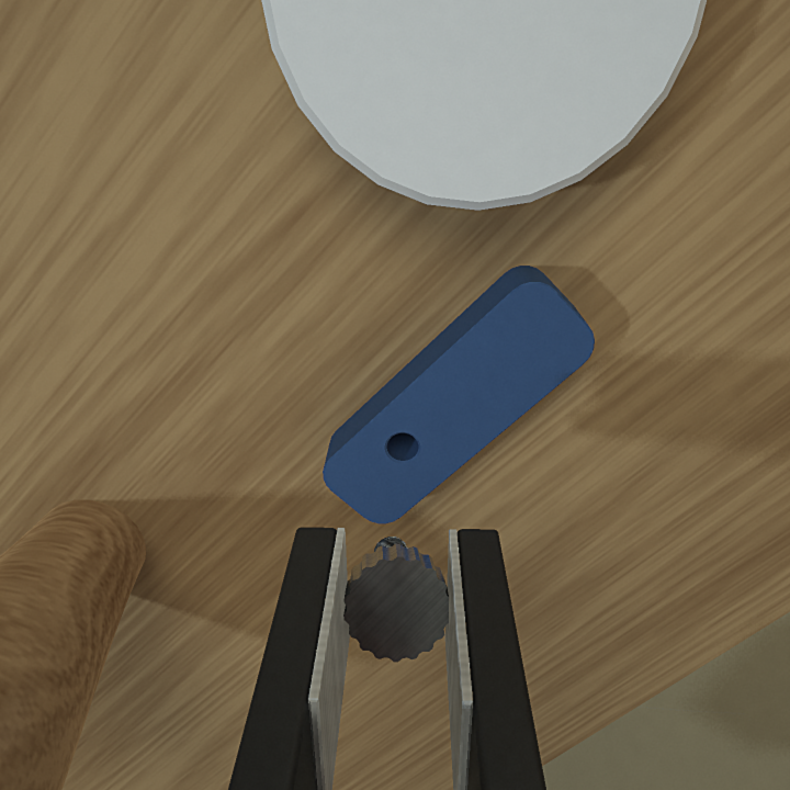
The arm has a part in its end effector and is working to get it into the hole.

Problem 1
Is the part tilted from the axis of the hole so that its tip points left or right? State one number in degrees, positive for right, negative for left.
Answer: -3
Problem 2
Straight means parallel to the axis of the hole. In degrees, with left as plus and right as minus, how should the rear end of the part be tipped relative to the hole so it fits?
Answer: +3°
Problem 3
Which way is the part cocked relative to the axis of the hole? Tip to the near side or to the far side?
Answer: Far side
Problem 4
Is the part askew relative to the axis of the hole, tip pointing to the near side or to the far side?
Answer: Far side
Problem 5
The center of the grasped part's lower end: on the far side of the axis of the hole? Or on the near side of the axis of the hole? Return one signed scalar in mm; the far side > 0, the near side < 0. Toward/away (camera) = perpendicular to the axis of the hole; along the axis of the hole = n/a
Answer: -2.7
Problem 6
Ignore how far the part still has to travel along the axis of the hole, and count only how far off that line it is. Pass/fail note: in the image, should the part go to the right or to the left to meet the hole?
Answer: To the right
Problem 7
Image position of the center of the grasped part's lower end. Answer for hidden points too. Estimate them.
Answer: (391, 552)
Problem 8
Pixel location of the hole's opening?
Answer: (402, 448)
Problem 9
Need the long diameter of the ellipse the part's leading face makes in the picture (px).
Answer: 34 px
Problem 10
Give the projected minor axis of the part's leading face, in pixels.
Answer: 33 px
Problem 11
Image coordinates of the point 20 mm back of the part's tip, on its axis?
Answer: (396, 597)
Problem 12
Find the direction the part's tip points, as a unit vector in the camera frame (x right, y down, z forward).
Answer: [-0.05, -0.09, 0.99]
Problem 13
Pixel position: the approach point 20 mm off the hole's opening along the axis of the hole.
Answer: (401, 496)
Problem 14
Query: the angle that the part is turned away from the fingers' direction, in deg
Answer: 21°
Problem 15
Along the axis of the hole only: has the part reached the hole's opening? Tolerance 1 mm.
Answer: No
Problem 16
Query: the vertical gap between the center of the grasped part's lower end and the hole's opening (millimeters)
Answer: 41.7 mm
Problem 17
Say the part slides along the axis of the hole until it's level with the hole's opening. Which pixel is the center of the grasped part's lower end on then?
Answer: (397, 437)
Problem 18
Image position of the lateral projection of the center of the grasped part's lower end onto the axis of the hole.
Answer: (398, 566)
